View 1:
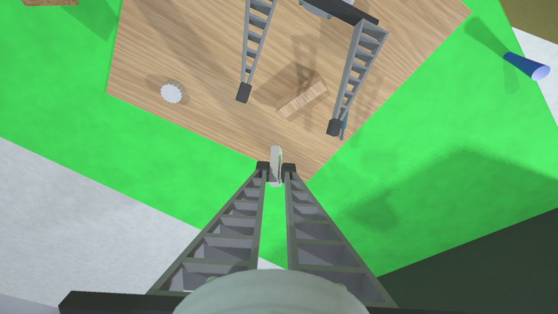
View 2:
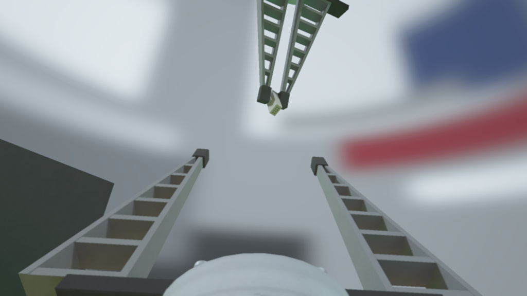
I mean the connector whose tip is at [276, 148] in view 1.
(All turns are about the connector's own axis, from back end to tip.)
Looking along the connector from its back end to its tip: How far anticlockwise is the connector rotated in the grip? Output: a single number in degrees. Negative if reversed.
14.9
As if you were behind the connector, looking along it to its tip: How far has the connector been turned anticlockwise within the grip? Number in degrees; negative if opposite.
14.9
